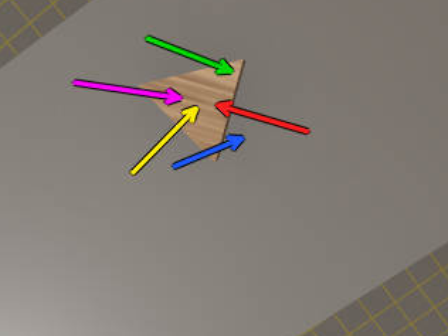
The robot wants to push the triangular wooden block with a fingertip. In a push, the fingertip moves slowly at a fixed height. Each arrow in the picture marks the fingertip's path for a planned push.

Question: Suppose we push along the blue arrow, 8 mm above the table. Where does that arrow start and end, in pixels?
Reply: From (174, 166) to (241, 138)

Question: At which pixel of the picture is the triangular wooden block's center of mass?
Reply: (201, 102)

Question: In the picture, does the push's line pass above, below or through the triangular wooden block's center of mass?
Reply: Below it

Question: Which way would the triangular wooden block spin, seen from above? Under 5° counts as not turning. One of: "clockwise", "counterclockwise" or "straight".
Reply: counterclockwise
